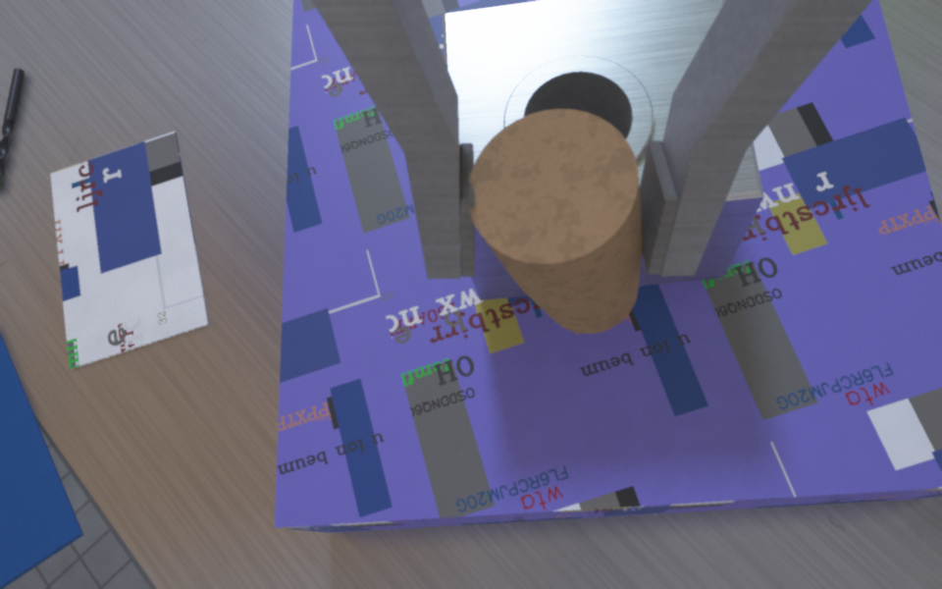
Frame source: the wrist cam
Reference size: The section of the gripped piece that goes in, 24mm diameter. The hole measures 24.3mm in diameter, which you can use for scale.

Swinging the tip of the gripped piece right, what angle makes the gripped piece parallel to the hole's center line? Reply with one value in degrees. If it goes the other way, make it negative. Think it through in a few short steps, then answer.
Tip at (589, 287)
30 mm back along its center line: (566, 226)
If it were straight, that would be at (590, 227)
The difference has a component of 24.0 px left
At about 6.09 px/mm, that's 24.0 / 6.09 = 3.9 mm
Its top leans asin(3.9 / 30) = 7° that way, so its tip points right
=> -7
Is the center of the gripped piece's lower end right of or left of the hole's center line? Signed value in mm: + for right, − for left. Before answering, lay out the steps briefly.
Tip at (589, 287), hole at (577, 117)
Gap along the axis ≈ 2.5 mm
Pushed straight in, it lands at (589, 291)
Its miss has a component of 11.5 px right
Scale that way ≈ 4.71 px/mm
Offset = 11.5 / 4.71 = 2.4 mm
=> 2.4
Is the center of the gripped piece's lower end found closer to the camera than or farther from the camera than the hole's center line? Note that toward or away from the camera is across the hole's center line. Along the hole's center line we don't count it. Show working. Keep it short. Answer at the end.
Tip at (589, 287), hole at (577, 117)
Gap along the axis ≈ 2.5 mm
Pushed straight in, it lands at (589, 291)
Its miss has a component of 174.1 px closer to the camera
Scale that way ≈ 4.23 px/mm
Offset = 174.1 / 4.23 = 41.2 mm
=> closer
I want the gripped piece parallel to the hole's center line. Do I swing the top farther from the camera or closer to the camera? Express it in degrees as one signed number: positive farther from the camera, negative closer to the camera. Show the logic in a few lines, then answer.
Tip at (589, 287)
30 mm back along its center line: (566, 226)
If it were straight, that would be at (590, 227)
The difference has a component of 1.5 px farther from the camera
At about 5.54 px/mm, that's 1.5 / 5.54 = 0.3 mm
Its top leans asin(0.3 / 30) = 1° that way, so its tip points closer to the camera
=> -1
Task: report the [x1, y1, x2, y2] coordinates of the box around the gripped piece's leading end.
[541, 243, 638, 333]
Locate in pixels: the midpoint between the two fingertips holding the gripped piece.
(557, 246)
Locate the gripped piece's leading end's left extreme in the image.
(541, 289)
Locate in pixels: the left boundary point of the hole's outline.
(523, 119)
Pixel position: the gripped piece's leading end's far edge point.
(589, 243)
